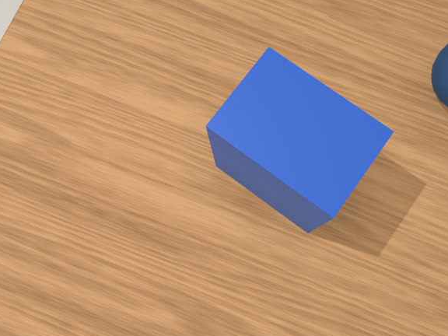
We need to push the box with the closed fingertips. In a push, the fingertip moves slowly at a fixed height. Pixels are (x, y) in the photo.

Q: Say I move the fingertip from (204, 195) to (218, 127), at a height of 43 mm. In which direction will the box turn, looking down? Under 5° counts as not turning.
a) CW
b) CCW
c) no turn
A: a
